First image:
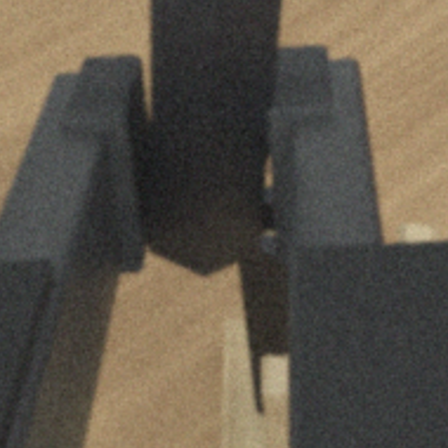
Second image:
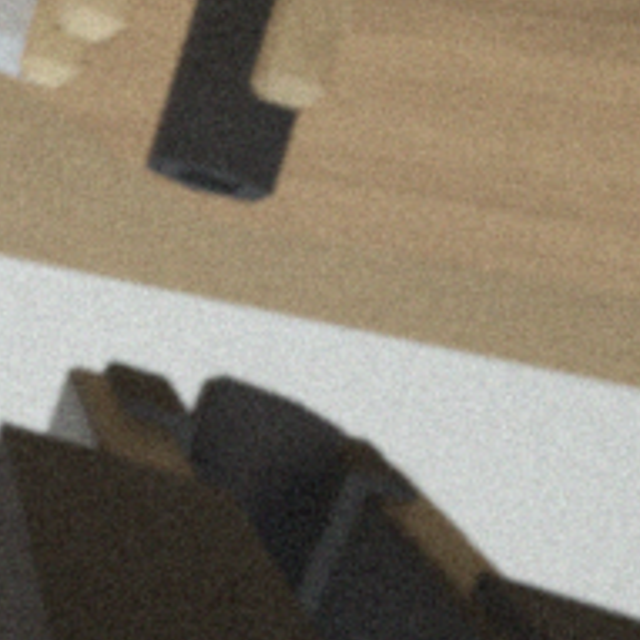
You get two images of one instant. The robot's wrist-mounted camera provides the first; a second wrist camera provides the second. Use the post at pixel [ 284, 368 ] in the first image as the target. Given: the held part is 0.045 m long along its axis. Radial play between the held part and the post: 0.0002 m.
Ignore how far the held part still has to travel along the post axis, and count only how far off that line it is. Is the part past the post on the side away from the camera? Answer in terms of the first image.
Yes
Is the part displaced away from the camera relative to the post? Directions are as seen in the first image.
Yes
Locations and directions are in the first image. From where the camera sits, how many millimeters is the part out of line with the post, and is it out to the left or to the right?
8 mm, to the left
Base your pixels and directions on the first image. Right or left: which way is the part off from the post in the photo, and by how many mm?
Left, 8 mm
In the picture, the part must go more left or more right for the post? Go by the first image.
More right
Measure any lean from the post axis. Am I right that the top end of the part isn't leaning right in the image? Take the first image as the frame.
No
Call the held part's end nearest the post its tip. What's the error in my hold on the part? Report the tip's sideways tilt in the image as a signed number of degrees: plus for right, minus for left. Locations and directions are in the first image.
-7°
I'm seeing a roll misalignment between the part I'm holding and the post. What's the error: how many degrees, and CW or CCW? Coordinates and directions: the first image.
2° CCW
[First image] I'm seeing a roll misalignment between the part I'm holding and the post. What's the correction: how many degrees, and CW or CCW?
2° CW
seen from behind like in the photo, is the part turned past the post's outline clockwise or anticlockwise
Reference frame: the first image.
anticlockwise
